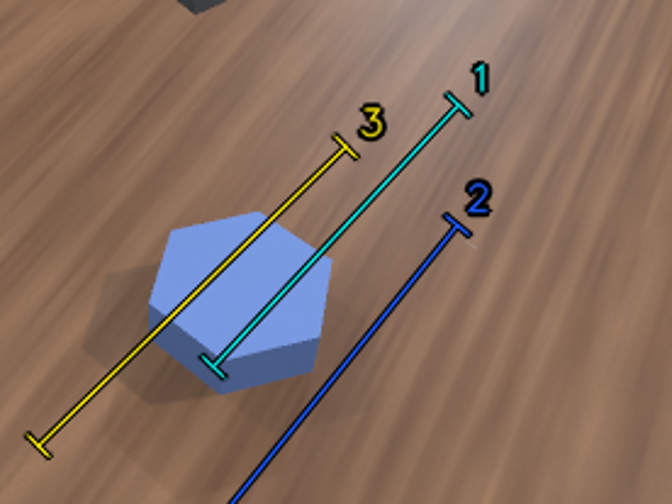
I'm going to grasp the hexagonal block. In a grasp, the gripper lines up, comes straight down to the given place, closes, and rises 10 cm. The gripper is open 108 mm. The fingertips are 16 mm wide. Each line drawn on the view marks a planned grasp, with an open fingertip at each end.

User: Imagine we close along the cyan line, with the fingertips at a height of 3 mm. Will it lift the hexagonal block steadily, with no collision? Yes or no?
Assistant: No
